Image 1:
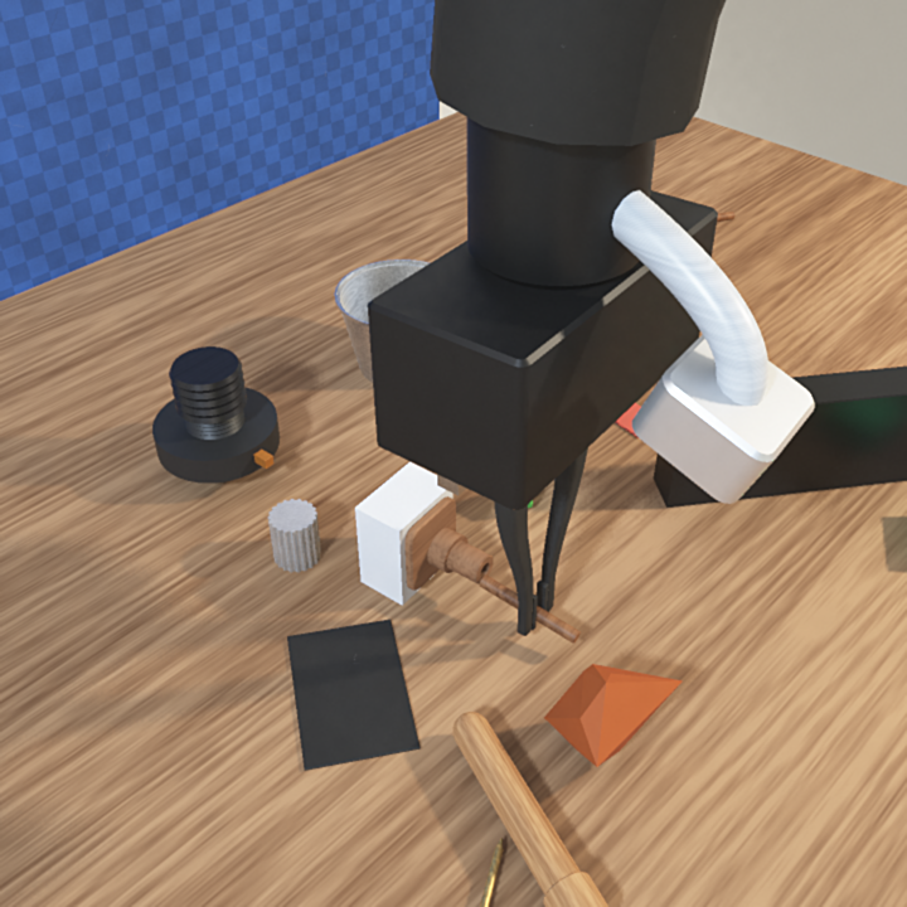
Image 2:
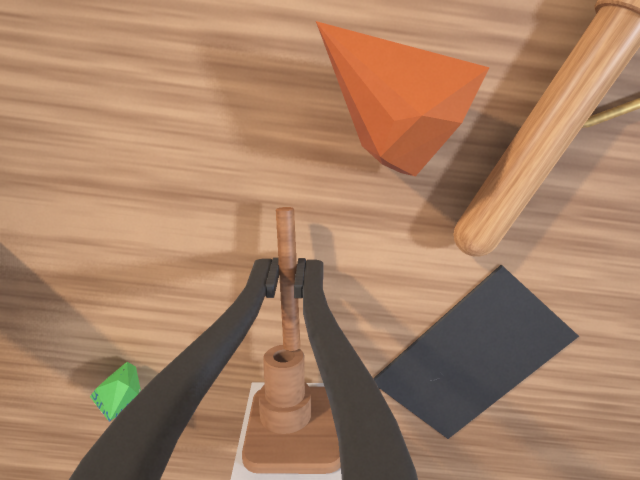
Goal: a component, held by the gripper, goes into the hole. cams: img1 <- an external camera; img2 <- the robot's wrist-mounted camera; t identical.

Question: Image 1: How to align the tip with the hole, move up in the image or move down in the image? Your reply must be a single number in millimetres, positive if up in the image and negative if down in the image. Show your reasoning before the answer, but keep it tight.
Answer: Tip at (482, 580), hole at (484, 570)
Gap along the axis ≈ 0.5 mm
Pushed straight in, it lands at (481, 579)
Its miss has a component of 10.1 px down in the image
Scale that way ≈ 2.51 px/mm
Offset = 10.1 / 2.51 = 4.0 mm
=> 4.0
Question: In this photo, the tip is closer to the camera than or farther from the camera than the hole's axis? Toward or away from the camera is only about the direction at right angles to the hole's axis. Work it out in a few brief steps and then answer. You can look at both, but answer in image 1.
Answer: Image 1: tip at (482, 580), hole at (484, 570)
Image 2: tip at (292, 347), hole at (283, 355)
Let g be the gap along the axis, d the offset away from image 1's camera, and s the offset downward in image 1
s ≈ 4.0 mm
In image 1 it looks 1.0 mm out along the axis: 0.92 g + 0.39 d = 1.0
In image 2 it looks 2.6 mm across the axis (right is positive): -0.54 d + 0.84 s = 2.6
Solving: g = 0.5 mm, d = 1.4 mm
=> farther
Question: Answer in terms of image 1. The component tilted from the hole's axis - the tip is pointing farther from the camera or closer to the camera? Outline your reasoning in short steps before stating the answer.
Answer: Tip at (482, 580)
30 mm back along its center line: (545, 618)
If it were straight, that would be at (545, 614)
The difference has a component of 3.2 px farther from the camera
At about 0.84 px/mm, that's 3.2 / 0.84 = 3.8 mm
Its tail end leans asin(3.8 / 30) = 7° that way, so its tip points closer to the camera
=> closer
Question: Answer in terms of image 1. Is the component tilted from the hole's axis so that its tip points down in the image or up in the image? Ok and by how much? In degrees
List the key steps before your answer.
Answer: Tip at (482, 580)
30 mm back along its center line: (545, 618)
If it were straight, that would be at (545, 614)
The difference has a component of 4.1 px down in the image
At about 2.58 px/mm, that's 4.1 / 2.58 = 1.6 mm
Its tail end leans asin(1.6 / 30) = 3° that way, so its tip points up in the image
=> up, 3°
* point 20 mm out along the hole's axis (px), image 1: (526, 592)
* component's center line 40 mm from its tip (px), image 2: (285, 222)
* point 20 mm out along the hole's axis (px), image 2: (282, 298)
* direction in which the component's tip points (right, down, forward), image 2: [0.03, 0.97, 0.23]
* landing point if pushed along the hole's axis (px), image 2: (292, 348)
